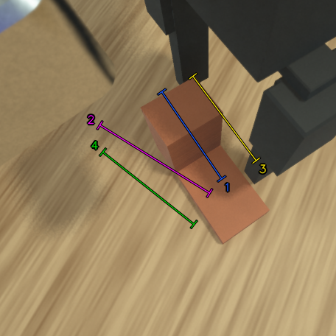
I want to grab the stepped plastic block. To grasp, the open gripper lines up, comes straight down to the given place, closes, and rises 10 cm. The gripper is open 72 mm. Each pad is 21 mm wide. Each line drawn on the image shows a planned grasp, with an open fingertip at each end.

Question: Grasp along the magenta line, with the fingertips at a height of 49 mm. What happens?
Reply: It slips out as the fingers close.
